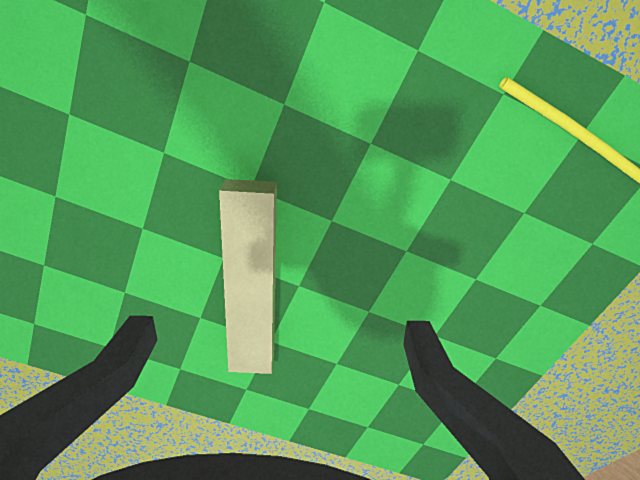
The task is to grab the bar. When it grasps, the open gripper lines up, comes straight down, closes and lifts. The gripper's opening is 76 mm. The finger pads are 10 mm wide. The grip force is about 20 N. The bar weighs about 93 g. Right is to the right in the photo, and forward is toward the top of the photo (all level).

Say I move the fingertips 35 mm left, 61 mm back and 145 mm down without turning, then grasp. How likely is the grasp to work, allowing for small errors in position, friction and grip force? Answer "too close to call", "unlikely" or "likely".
likely
